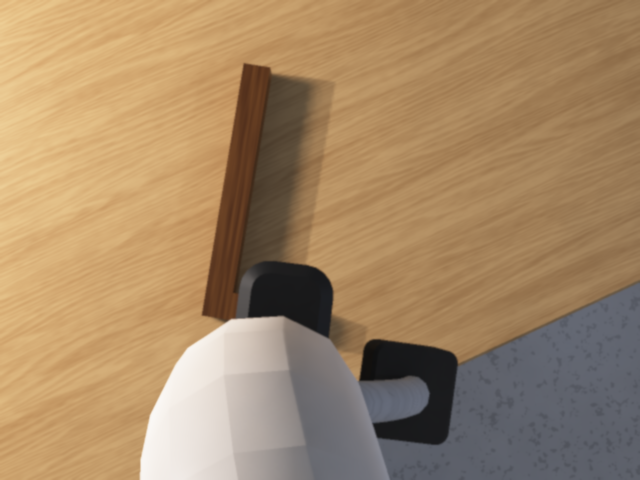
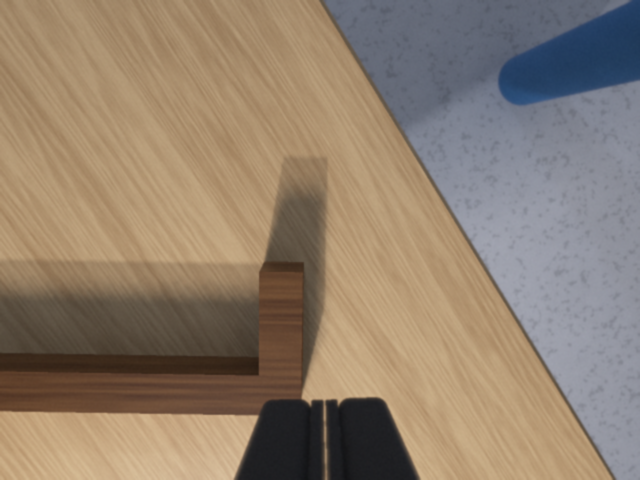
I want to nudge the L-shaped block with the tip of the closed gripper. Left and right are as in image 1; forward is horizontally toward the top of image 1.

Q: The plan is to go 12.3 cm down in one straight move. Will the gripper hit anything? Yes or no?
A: No
